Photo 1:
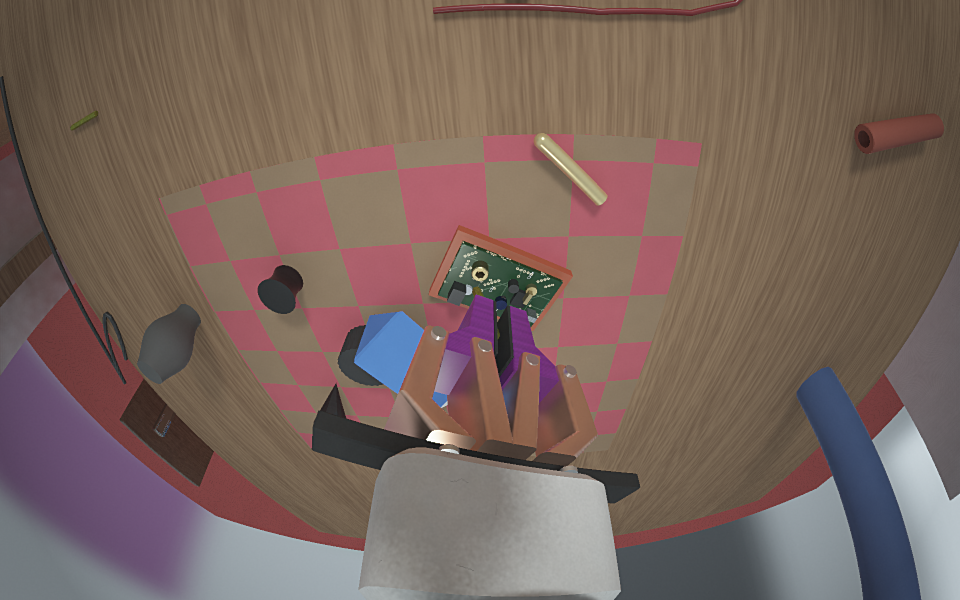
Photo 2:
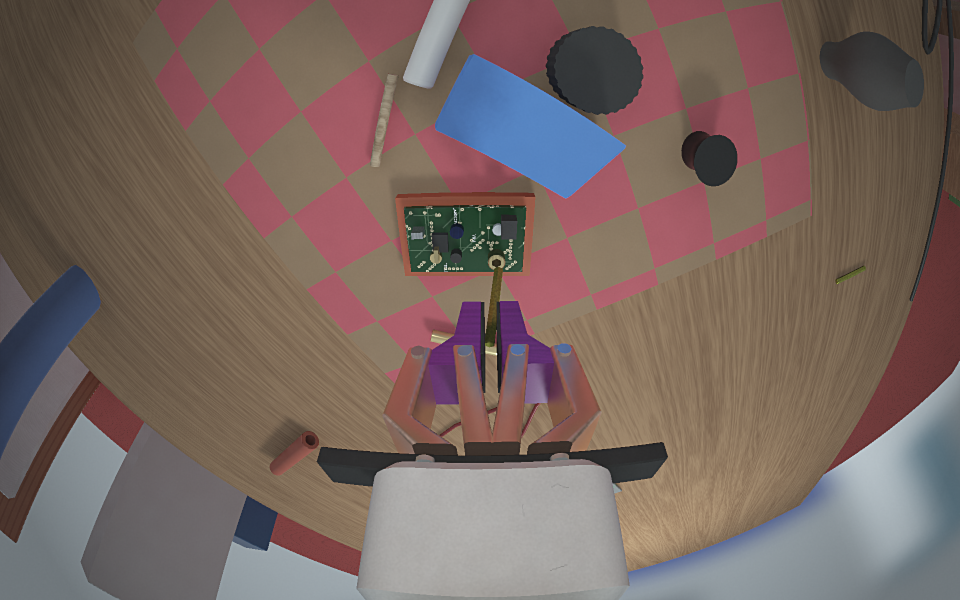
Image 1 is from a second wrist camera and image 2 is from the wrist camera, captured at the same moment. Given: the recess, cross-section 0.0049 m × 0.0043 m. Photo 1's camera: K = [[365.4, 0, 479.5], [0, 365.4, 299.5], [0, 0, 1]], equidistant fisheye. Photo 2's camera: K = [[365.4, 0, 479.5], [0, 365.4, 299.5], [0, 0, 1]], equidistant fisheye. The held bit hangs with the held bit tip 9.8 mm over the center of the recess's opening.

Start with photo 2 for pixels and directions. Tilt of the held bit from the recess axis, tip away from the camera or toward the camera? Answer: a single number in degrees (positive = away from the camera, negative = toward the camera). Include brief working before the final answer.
Tip at x=498, y=269
30 mm back along its center line: x=491, y=324
If it were straight, that would be at x=501, y=311
The difference has a component of 14.6 px away from the camera
At about 1.97 px/mm, that's 14.6 / 1.97 = 7.4 mm
Its back end leans asin(7.4 / 30) = 14° that way, so its tip points toward the camera
Answer: -14
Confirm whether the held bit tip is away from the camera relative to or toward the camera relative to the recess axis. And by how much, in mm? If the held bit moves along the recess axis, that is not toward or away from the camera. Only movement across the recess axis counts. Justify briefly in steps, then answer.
Photo 2: tip at x=498, y=269, recess at x=496, y=263
Photo 1: tip at x=476, y=290, recess at x=480, y=274
Let g be the gap along the axis, d the offset away from photo 2's camera, and s the offset to the right in photo 2
s ≈ 0.8 mm
In photo 2 it looks 3.0 mm out along the axis: 0.52 g + 0.86 d = 3.0
In photo 1 it looks 7.3 mm out along the axis: 0.58 g - 0.78 d - 0.26 s = 7.3
Solving: g = 9.7 mm, d = -2.4 mm
Answer: 2.4 mm toward
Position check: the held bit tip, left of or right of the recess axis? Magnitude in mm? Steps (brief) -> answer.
Tip at x=498, y=269, recess at x=496, y=263
Gap along the axis ≈ 9.8 mm
Pushed straight in, it lands at x=498, y=258
Its miss has a component of 1.6 px right
Scale that way ≈ 2.11 px/mm
Offset = 1.6 / 2.11 = 0.8 mm
Answer: 0.8 mm right
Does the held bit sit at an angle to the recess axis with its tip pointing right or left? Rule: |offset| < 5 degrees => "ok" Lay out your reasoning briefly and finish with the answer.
Tip at x=498, y=269
30 mm back along its center line: x=491, y=324
If it were straight, that would be at x=501, y=311
The difference has a component of 9.9 px left
At about 2.56 px/mm, that's 9.9 / 2.56 = 3.9 mm
Its back end leans asin(3.9 / 30) = 7° that way, so its tip points right
Answer: right
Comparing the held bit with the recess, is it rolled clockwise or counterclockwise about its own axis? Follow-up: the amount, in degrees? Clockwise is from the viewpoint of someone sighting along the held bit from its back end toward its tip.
Can't tell exactly from this view: somewhere between 8 degrees clockwise and 22 degrees counterclockwise. I'd look again from closer, or from another side.
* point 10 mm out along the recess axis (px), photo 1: x=479, y=287
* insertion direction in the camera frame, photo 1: [0.02, -0.63, 0.78]
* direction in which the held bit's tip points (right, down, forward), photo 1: [-0.19, -0.46, 0.87]
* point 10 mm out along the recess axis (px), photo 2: x=497, y=274
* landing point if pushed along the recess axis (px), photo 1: x=476, y=277
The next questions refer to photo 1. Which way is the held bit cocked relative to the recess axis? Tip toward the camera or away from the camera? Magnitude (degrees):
12 degrees away
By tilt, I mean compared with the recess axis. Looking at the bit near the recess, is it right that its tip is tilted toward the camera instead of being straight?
No
